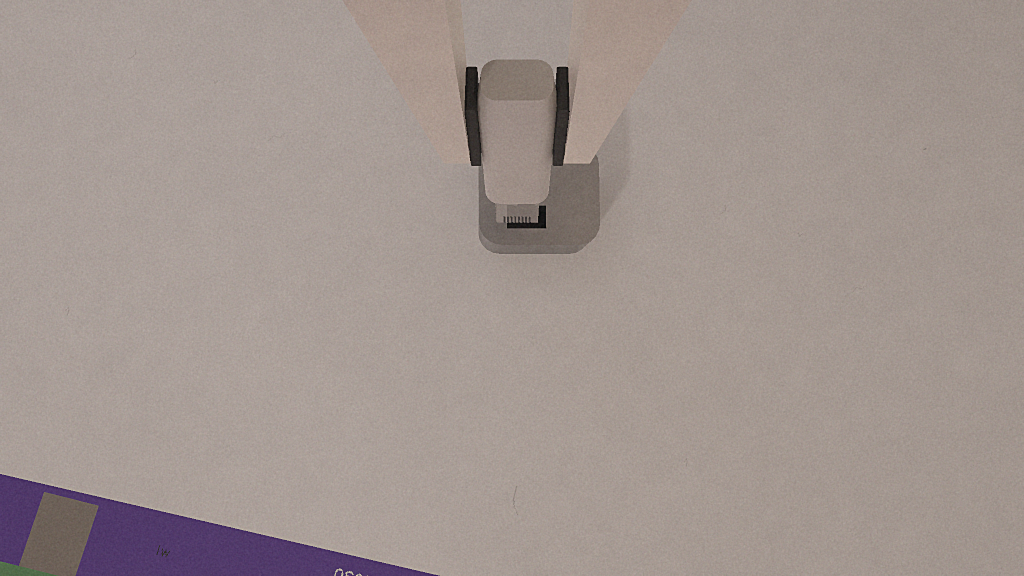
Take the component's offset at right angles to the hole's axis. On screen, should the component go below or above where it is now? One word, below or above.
above
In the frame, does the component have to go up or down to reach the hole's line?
It has to go up in the frame.
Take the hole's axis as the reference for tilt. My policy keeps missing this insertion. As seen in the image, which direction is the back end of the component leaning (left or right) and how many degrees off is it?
Left, 4 degrees
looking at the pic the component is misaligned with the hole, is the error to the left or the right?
to the left
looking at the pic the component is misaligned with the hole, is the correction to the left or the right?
to the right
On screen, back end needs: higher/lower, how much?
Lower, 15°
